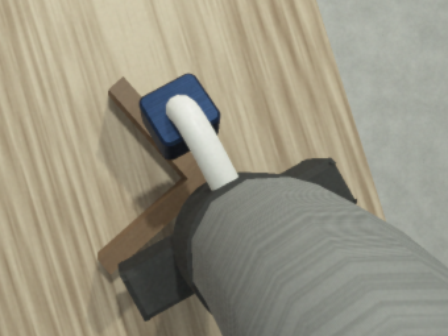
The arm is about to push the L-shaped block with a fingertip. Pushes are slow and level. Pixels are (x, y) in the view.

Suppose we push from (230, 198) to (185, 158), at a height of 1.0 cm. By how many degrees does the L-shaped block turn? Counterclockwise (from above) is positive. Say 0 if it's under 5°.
24
